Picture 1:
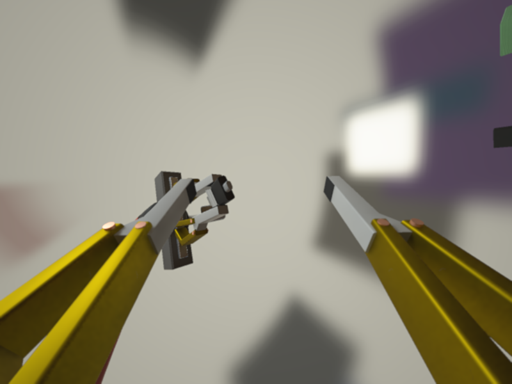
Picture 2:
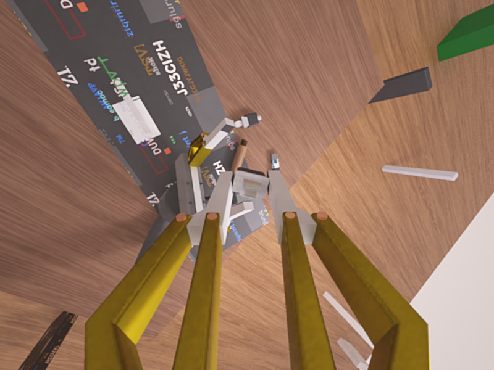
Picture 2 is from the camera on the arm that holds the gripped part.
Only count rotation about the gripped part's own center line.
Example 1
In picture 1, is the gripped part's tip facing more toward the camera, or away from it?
Toward
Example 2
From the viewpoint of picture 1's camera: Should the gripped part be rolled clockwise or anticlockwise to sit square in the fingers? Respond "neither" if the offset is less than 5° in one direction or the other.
Clockwise
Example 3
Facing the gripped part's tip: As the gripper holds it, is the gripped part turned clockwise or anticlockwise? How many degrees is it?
14° anticlockwise
